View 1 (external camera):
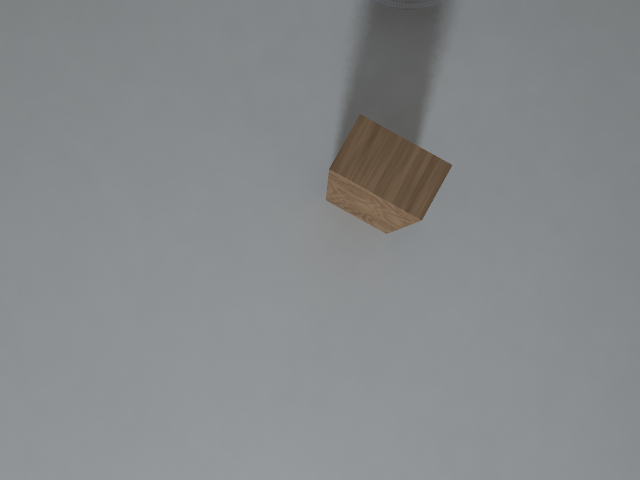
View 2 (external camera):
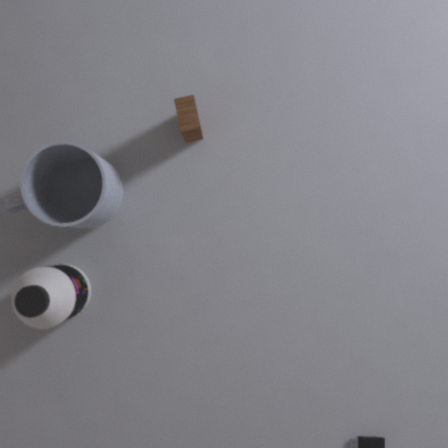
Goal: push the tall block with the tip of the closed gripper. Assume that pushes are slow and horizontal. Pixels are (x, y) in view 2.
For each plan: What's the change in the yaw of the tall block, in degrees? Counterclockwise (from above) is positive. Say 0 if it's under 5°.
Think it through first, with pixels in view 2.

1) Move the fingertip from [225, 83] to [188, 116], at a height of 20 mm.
Center of mass: [189, 120]
Looking along the push, its line passes 7 mm right of the center of mass.
Pushing on the right turns it counterclockwise.
Answer: 40
